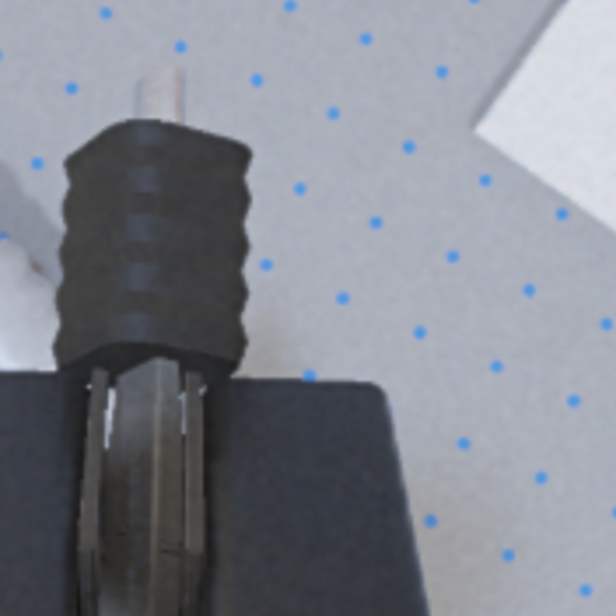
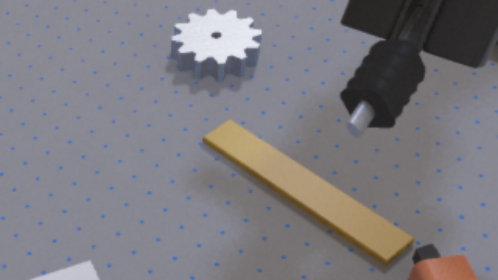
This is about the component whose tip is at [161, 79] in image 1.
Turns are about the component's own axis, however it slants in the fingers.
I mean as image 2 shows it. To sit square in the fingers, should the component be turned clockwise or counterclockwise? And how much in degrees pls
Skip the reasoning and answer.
clockwise, 28°

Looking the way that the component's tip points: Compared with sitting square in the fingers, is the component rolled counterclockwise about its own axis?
no

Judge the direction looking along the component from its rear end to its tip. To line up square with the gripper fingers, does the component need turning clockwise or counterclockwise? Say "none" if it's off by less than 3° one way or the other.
counterclockwise

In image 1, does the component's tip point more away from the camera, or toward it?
away

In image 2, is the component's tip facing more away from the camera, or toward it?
toward
